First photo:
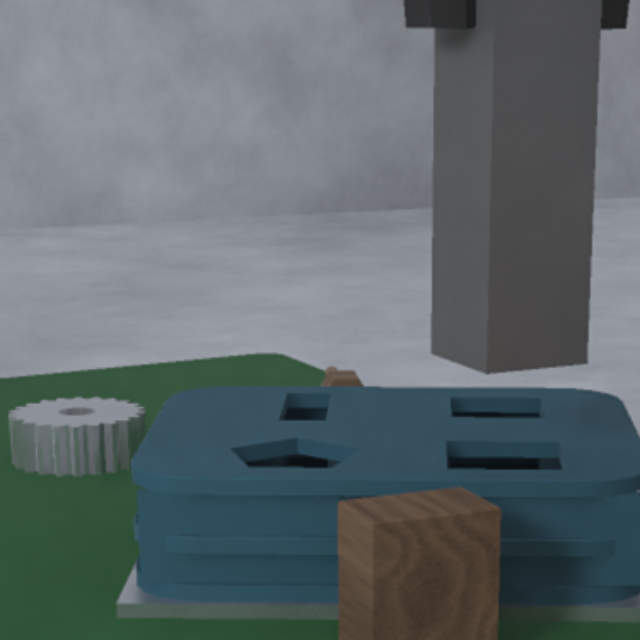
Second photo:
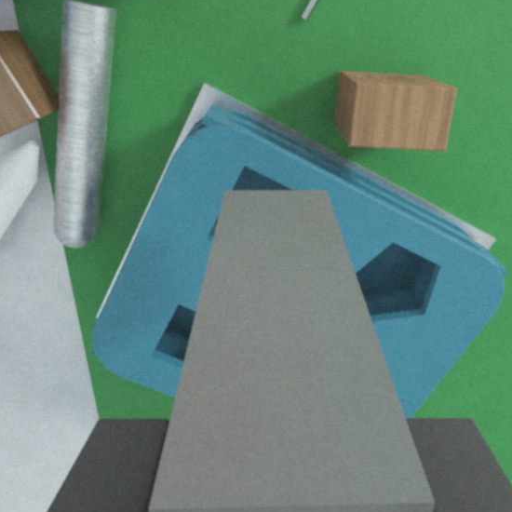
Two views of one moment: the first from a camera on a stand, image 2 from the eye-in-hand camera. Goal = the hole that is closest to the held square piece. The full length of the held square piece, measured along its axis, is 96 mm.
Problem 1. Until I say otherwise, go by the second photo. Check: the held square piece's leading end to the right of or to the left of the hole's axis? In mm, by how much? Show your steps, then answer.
Tip at (275, 236), hole at (264, 222)
Gap along the axis ≈ 25.7 mm
Pushed straight in, it lands at (274, 205)
Its miss has a component of 10.4 px to the right
Scale that way ≈ 3.0 px/mm
Offset = 10.4 / 3.0 = 3.5 mm
Answer: right, 3.5 mm
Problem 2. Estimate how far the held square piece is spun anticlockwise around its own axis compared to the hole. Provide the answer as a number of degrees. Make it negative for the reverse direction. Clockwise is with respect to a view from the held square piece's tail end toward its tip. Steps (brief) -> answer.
Across its tip, its midline runs from (226, 236) to (324, 236)
Matched to the hole, that would run from (231, 215) to (317, 256)
So it's rolled about 28° anticlockwise
Answer: 28
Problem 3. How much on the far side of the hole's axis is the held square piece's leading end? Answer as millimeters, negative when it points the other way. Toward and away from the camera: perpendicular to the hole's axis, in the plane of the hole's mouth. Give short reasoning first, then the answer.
The second photo: tip at (275, 236), hole at (264, 222)
The first photo: tip at (508, 358), hole at (505, 455)
Let g be the gap along the axis, d the offset away from the second photo's camera, and s the offset to the right in the second photo
s ≈ 3.5 mm
In the second photo it looks 4.0 mm out along the axis: 0.38 g + 0.93 d - 0.03 s = 4.0
In the first photo it looks 23.2 mm out along the axis: 0.97 g + 0.21 d - 0.12 s = 23.2
Solving: g = 25.7 mm, d = -6.1 mm
Answer: -6.1
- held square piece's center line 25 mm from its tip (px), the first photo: (510, 254)
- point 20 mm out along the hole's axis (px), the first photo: (507, 376)
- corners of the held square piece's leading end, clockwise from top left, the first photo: (430, 353), (528, 344), (587, 364), (486, 374)
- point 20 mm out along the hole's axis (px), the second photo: (263, 247)
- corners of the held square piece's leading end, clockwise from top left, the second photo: (225, 190), (326, 190), (322, 279), (228, 280)
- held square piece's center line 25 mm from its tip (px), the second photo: (277, 279)
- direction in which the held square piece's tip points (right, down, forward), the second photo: [-0.04, -0.39, 0.92]
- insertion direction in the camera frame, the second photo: [-0.04, -0.39, 0.92]
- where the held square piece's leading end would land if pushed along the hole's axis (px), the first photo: (505, 461)
